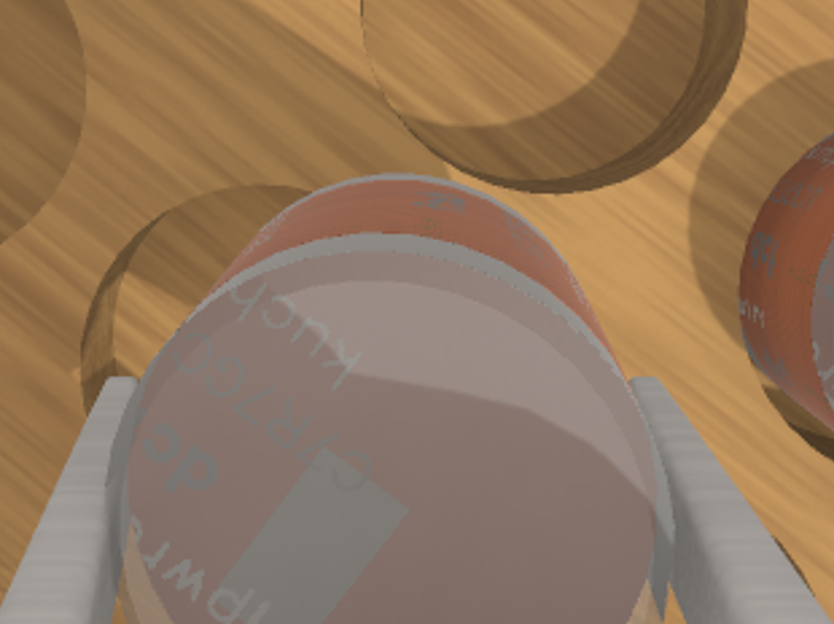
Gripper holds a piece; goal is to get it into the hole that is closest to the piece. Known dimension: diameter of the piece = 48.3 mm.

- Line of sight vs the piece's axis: 17.7 deg
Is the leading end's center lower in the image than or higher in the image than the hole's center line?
Higher
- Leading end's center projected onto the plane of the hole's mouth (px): (397, 316)
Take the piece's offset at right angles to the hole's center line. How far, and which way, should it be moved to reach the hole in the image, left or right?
20 mm left
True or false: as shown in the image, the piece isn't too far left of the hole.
True
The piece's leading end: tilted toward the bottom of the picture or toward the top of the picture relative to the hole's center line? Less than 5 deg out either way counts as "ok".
ok
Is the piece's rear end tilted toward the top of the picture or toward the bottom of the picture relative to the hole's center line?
Down
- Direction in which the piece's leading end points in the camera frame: [0.13, -0.07, 0.99]
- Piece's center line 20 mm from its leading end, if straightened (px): (404, 409)
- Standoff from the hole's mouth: 2.7 cm
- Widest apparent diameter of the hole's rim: 375 px
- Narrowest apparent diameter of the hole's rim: 364 px
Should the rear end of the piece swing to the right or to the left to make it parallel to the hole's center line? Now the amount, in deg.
Right, 3.4 deg
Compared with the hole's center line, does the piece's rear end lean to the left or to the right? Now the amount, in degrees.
Left, 3.4 deg
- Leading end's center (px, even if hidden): (400, 362)
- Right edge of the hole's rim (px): (450, 374)
